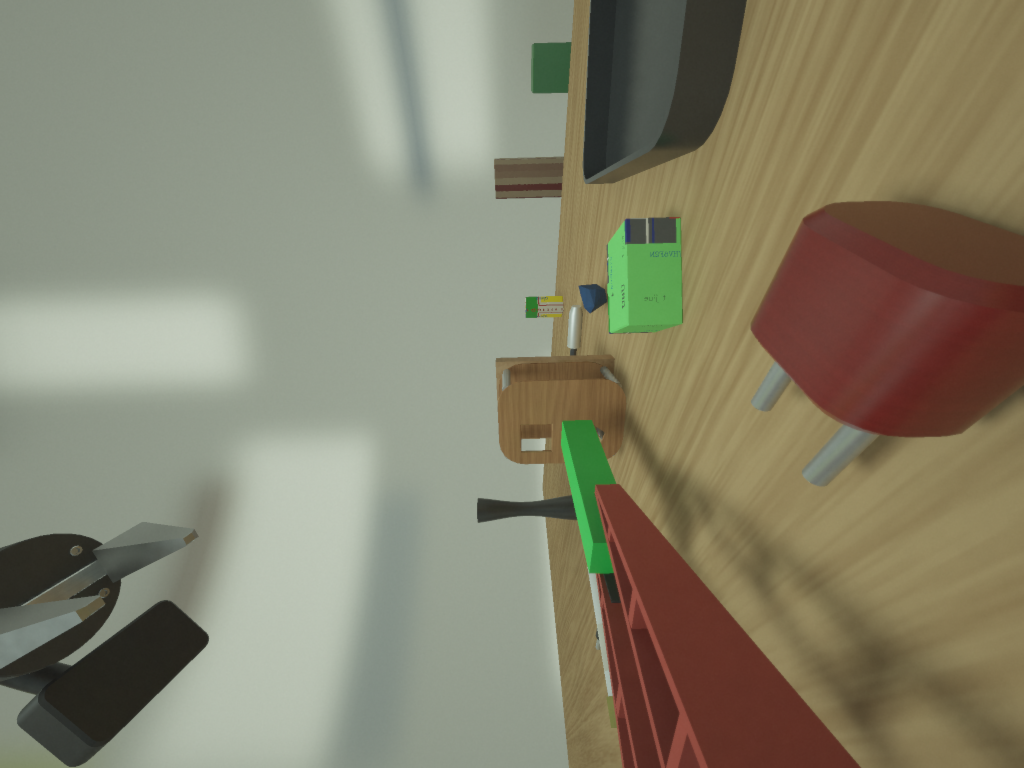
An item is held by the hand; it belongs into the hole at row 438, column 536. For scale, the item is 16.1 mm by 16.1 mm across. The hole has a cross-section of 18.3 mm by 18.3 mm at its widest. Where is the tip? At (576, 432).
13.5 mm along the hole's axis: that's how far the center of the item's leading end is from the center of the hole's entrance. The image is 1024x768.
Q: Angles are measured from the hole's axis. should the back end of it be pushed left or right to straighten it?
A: right

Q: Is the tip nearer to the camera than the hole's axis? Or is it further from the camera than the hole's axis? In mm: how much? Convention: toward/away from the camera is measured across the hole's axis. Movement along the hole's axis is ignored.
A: 5.5 mm nearer

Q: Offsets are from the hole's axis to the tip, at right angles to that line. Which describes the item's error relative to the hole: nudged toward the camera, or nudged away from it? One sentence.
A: It's nudged toward the camera.

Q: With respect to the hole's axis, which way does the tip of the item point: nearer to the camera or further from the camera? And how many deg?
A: 6° nearer

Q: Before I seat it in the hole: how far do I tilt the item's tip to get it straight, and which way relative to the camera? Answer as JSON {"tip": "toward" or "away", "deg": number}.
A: {"tip": "away", "deg": 6}

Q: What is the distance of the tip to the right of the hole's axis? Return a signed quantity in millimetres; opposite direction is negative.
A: +22.9

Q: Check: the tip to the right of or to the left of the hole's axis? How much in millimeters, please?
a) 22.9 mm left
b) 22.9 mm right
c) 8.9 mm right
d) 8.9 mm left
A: b
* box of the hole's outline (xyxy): [521, 424, 551, 452]
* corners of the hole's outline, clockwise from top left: (521, 425), (551, 424), (551, 451), (521, 452)
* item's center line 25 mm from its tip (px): (584, 461)
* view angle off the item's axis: 36°
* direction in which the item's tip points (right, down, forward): [-0.01, -0.45, 0.89]
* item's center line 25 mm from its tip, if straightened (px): (585, 456)
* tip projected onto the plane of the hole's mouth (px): (572, 421)
